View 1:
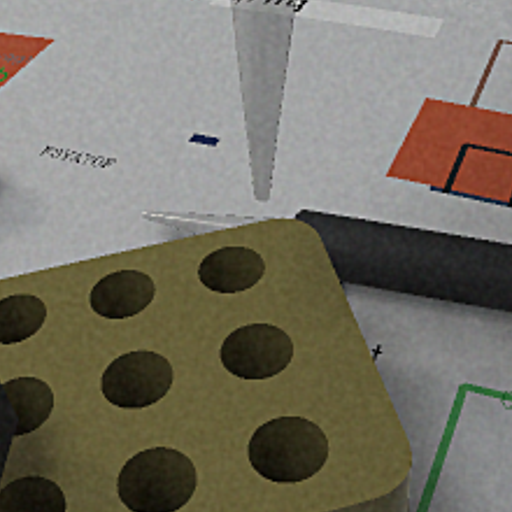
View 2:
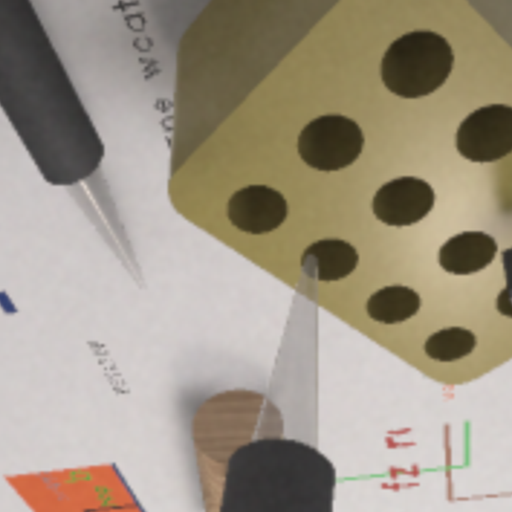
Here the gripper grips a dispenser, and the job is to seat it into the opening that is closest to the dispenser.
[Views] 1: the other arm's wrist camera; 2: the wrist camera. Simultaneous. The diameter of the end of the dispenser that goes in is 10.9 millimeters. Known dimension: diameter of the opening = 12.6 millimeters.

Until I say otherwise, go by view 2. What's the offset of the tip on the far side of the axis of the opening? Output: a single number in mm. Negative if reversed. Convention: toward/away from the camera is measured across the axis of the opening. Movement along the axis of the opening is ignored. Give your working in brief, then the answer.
View 2: tip at [311, 260], opening at [330, 143]
View 1: tip at [261, 197], opening at [256, 350]
Let g be the gap along the axis, d the offset away from view 2's camera, and s the offset to the right in view 2
s ≈ -4.3 mm
In view 2 it looks 17.9 mm out along the axis: 0.62 g + 0.78 d + 0.01 s = 17.9
In view 1 it looks 3.8 mm across the axis (right is positive): -0.81 d - 0.59 s = 3.8
Solving: g = 30.9 mm, d = -1.6 mm
Answer: -1.6
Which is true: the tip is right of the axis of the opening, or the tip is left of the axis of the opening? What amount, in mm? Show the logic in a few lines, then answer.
Tip at [311, 260], opening at [330, 143]
Gap along the axis ≈ 30.7 mm
Pushed straight in, it lands at [307, 138]
Its miss has a component of 23.1 px left
Scale that way ≈ 5.35 px/mm
Offset = 23.1 / 5.35 = 4.3 mm
Answer: Left, 4.3 mm
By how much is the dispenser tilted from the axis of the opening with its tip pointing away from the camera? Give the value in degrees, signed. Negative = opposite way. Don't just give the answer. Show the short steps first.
Tip at [311, 260]
30 mm back along its center line: [291, 399]
If it were straight, that would be at [315, 401]
The difference has a component of 1.9 px toward the camera
At about 3.89 px/mm, that's 1.9 / 3.89 = 0.5 mm
Its back end leans asin(0.5 / 30) = 1° that way, so its tip points away from the camera
Answer: +1
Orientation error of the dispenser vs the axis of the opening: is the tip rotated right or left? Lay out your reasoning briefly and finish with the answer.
Tip at [311, 260]
30 mm back along its center line: [291, 399]
If it were straight, that would be at [315, 401]
The difference has a component of 24.1 px left
At about 6.39 px/mm, that's 24.1 / 6.39 = 3.8 mm
Its back end leans asin(3.8 / 30) = 7° that way, so its tip points right
Answer: Right
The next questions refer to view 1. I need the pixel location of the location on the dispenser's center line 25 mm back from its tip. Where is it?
[263, 39]
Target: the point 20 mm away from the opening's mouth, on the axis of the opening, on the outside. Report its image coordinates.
[244, 265]
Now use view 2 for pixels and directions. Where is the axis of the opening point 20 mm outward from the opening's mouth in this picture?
[334, 220]
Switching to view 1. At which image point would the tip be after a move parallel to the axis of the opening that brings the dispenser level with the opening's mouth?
[277, 336]
